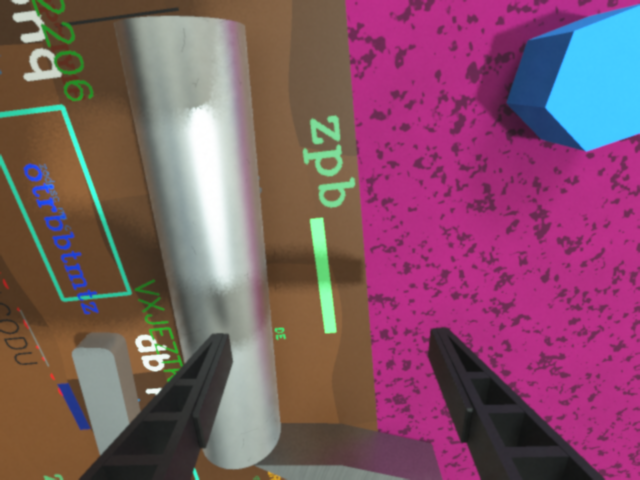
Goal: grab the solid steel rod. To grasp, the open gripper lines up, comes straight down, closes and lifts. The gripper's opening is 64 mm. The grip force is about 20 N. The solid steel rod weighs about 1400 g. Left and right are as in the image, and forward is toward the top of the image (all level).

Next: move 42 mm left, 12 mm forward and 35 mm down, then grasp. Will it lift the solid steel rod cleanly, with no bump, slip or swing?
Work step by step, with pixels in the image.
Open fingertips: [141, 265] and [301, 261]
Their height above the table: 13 mm
Way in: clear.
The fingers overlap it by 24 mm from their tips.
Width at the pads: 36 mm
Once gripped, the pads press on it head-on.
Weight: about 1400 g
Center of mass: [218, 275], 3 mm horizontally from the middle of where it's gripped
The pads can hold that.
Answer: Yes

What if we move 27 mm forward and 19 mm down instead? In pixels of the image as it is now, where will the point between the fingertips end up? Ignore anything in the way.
[329, 245]

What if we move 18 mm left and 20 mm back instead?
[277, 392]
